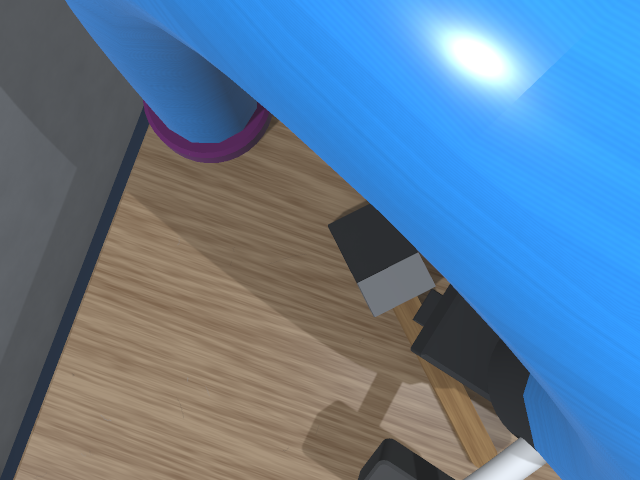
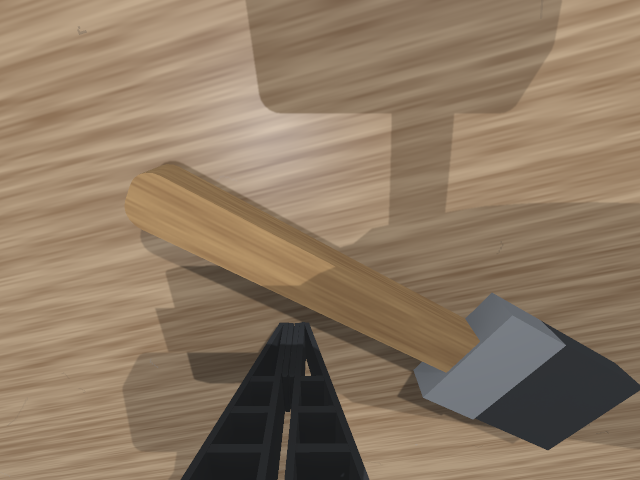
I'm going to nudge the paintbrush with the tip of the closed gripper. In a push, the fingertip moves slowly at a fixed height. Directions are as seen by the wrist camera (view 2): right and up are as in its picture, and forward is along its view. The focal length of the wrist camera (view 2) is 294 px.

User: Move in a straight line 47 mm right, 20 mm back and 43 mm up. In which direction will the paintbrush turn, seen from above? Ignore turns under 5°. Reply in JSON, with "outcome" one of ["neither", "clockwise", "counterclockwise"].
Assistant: {"outcome": "clockwise"}
